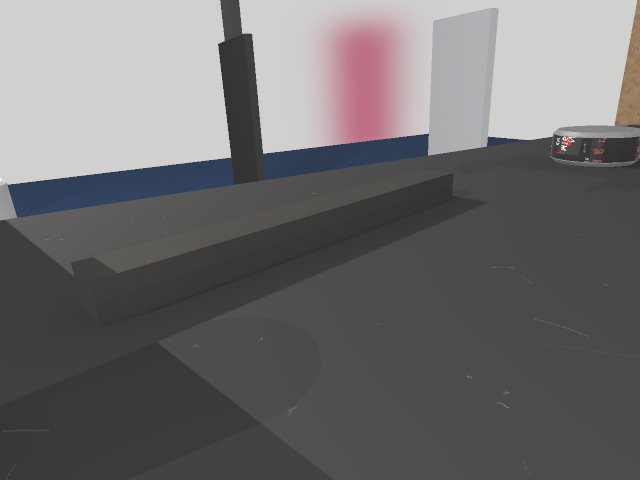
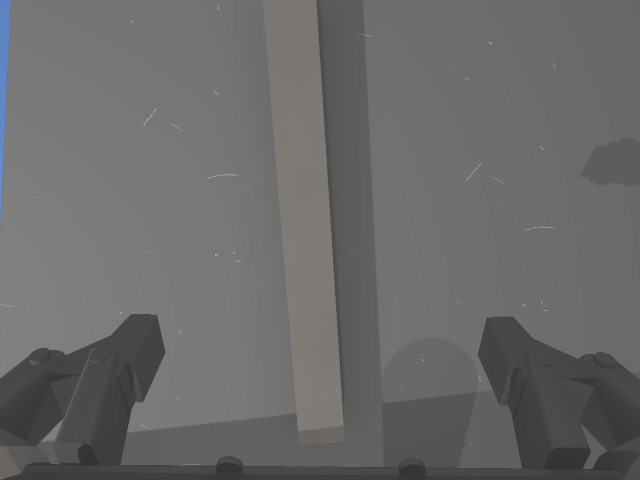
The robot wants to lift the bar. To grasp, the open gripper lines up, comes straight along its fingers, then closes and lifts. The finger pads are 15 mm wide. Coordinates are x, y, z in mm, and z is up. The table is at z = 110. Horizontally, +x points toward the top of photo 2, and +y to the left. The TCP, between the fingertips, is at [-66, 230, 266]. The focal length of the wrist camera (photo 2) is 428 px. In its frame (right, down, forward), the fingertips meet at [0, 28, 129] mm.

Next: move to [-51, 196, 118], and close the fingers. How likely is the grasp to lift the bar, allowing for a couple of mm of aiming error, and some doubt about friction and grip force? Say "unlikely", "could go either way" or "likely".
unlikely

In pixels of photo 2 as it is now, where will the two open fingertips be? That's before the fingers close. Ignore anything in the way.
[299, 224] and [451, 225]
